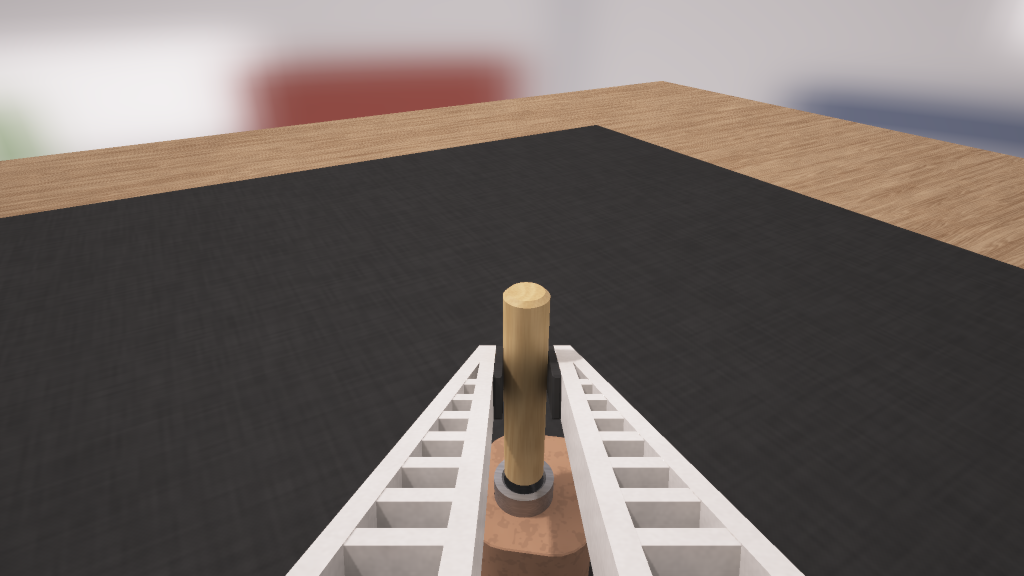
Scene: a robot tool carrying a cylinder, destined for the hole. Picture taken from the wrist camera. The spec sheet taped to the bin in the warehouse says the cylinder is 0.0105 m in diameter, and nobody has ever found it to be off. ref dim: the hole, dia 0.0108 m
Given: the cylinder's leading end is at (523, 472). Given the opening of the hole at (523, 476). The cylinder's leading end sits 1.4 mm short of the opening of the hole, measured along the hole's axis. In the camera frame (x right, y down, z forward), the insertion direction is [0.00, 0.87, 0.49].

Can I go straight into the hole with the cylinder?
Yes. It's lined up and straight, so guide it straight in.
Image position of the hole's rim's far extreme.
(524, 461)
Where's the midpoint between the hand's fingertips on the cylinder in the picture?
(524, 364)
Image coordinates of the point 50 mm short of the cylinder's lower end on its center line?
(526, 316)
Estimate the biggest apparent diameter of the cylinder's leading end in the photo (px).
30 px
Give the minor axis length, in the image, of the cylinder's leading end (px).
24 px
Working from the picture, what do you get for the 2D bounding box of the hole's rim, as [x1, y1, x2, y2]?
[504, 461, 543, 492]
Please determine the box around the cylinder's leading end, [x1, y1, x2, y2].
[508, 461, 539, 485]
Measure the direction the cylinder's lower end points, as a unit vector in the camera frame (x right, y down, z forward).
[0.00, 0.87, 0.50]
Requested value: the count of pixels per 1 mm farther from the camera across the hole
2.9
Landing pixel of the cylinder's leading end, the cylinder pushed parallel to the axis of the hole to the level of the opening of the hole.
(523, 476)
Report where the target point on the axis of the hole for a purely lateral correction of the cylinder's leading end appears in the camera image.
(523, 472)
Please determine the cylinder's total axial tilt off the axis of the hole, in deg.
0°
